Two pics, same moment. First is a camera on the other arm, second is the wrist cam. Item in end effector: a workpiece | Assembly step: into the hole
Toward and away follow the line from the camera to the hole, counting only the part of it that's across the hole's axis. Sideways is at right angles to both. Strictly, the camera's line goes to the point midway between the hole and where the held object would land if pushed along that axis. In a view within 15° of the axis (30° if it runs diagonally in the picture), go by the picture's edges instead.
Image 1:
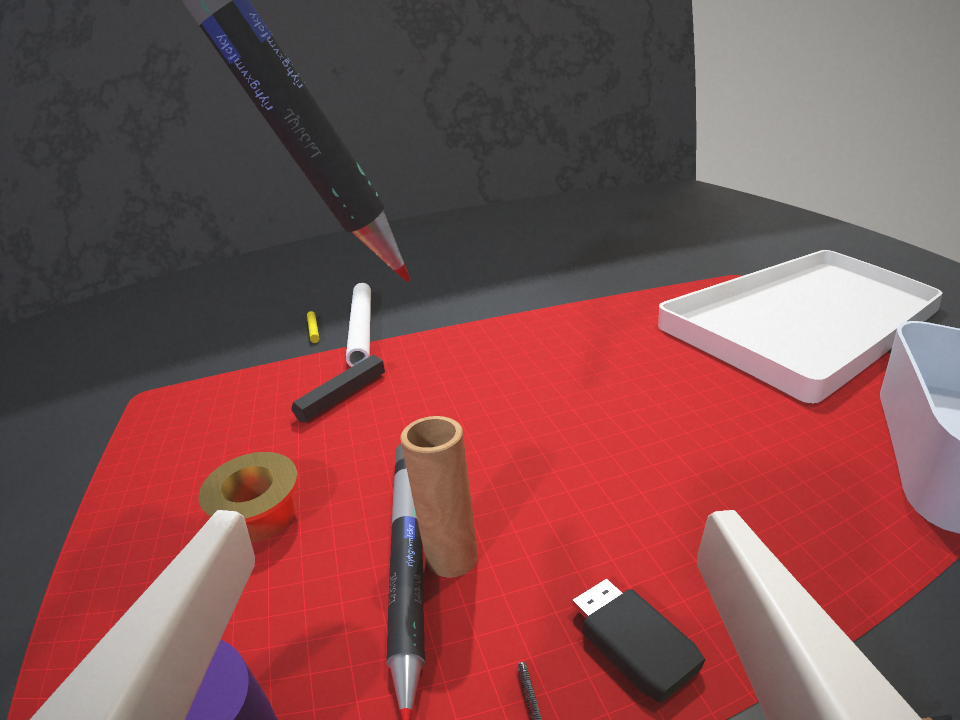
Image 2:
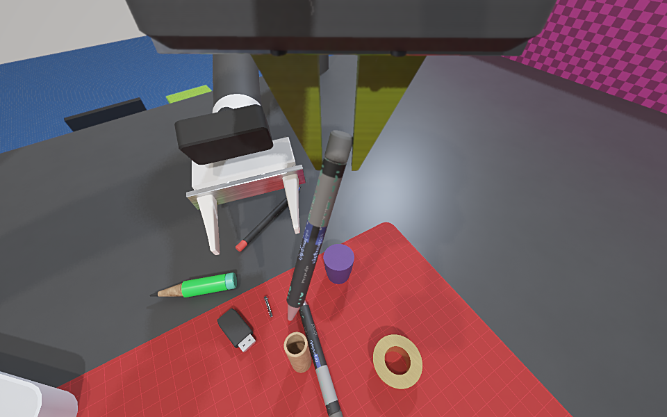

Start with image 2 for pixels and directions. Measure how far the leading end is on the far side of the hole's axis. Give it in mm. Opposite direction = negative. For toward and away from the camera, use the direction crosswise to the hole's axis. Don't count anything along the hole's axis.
-0.7
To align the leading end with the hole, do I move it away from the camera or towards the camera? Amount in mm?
away, 0.7 mm
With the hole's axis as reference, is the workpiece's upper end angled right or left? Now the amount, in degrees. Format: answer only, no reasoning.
right, 23°
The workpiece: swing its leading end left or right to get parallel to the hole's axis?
right
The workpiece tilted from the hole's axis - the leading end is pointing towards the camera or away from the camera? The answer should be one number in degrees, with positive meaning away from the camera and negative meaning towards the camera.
-14
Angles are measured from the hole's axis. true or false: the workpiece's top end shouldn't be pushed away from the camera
true
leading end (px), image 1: [408, 280]
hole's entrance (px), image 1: [431, 432]
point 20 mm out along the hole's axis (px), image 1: [422, 374]
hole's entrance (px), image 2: [295, 344]
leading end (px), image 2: [288, 324]
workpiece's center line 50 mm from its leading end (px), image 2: [305, 265]
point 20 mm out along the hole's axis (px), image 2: [292, 336]
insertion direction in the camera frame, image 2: [0.00, 0.66, 0.75]
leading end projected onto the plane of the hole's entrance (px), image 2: [295, 345]
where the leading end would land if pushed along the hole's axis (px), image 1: [431, 431]
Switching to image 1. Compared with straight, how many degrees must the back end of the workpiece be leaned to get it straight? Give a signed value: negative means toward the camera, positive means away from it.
+14°
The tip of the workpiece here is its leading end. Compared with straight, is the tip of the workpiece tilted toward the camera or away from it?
The tip is tilted 14° away from the camera.
